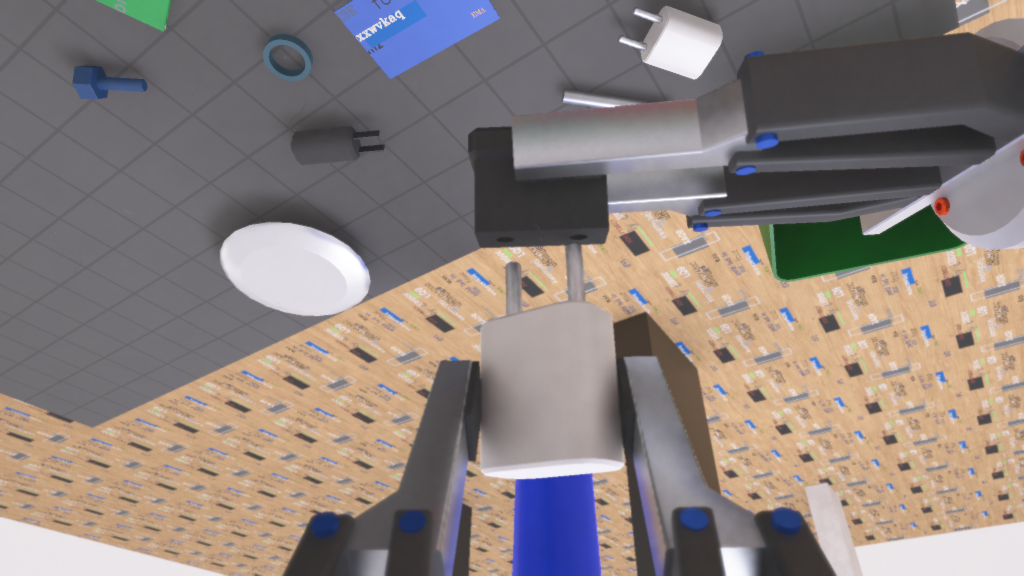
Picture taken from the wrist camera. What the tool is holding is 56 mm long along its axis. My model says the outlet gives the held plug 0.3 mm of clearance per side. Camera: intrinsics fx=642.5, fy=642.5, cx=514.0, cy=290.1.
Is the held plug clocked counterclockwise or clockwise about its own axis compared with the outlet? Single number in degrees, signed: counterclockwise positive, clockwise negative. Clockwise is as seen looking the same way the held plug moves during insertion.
31
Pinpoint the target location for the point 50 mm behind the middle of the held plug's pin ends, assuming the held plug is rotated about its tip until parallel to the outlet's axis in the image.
(548, 447)
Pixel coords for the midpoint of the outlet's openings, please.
(542, 238)
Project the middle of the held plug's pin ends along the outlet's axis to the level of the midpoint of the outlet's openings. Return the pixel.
(542, 244)
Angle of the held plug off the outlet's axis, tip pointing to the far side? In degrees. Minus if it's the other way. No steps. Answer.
10
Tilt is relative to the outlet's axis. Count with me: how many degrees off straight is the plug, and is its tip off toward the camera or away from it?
10 degrees, away from the camera.
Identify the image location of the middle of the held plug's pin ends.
(542, 255)
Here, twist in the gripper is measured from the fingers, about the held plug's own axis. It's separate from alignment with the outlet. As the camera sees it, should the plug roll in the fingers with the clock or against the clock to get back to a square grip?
with the clock
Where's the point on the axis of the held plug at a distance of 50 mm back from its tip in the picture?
(550, 445)
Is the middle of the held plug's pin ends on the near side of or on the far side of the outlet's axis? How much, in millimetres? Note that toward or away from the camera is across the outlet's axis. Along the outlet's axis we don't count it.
far side, 5.2 mm
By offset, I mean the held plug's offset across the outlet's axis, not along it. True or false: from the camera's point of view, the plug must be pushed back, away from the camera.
False
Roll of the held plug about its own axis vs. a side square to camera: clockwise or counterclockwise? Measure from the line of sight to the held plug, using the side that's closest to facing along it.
counterclockwise
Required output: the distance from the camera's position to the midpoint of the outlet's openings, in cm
16.8 cm
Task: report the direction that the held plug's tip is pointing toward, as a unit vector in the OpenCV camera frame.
[-0.02, -0.93, 0.38]
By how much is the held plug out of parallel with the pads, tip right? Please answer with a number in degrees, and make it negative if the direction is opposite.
-1
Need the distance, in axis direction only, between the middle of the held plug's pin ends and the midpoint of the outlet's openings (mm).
3.1 mm
